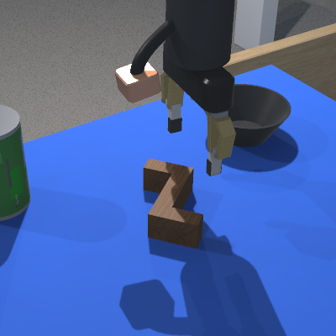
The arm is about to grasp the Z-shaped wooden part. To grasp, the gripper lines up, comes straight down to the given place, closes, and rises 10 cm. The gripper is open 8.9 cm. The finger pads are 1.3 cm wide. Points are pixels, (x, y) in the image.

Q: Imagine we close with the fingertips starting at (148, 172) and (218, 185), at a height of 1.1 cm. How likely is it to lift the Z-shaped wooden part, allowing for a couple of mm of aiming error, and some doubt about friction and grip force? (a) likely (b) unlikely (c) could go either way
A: c
